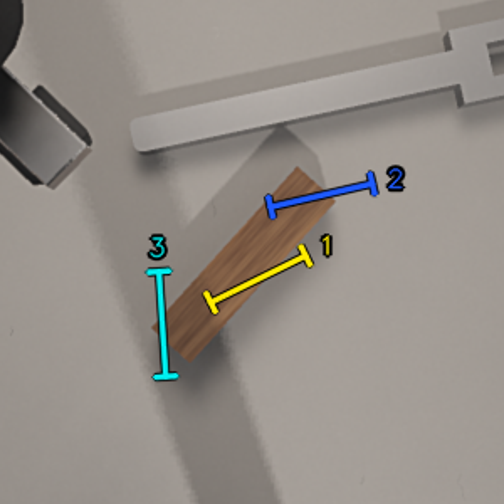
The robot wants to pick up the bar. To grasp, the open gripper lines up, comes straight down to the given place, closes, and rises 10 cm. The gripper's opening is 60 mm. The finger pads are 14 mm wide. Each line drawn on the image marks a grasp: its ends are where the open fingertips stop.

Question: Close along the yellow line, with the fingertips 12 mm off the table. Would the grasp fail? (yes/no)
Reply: yes
